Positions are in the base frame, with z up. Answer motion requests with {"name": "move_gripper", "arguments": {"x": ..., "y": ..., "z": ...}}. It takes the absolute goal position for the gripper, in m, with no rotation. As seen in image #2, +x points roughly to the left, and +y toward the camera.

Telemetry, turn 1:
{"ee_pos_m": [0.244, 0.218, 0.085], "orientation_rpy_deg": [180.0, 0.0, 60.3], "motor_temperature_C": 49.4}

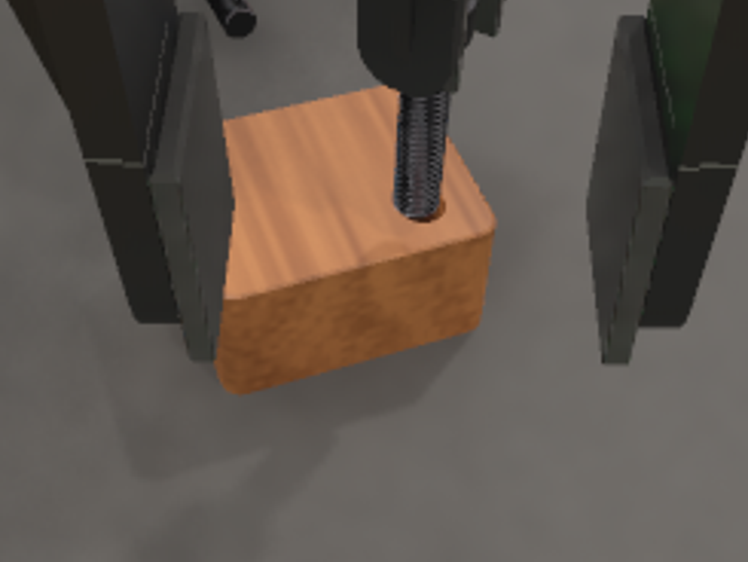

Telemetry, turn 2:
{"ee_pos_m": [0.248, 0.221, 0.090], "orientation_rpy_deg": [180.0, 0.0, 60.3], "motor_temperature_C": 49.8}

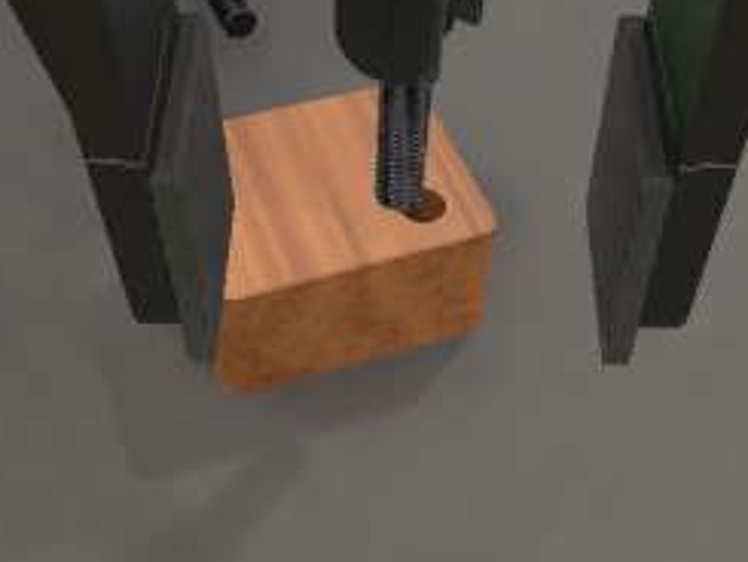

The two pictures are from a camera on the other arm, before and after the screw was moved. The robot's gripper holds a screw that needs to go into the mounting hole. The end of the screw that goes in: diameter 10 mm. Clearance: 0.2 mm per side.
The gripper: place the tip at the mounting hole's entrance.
{"name": "move_gripper", "arguments": {"x": 0.241, "y": 0.210, "z": 0.075}}
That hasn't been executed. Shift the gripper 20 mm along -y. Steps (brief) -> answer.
Now at [0.248, 0.221, 0.090]
Move by [0.000, -0.020, 0.000]
x: 0.248 + 0.000 = 0.248
y: 0.221 - 0.020 = 0.201
z: 0.090 + 0.000 = 0.090
Answer: {"name": "move_gripper", "arguments": {"x": 0.248, "y": 0.201, "z": 0.090}}
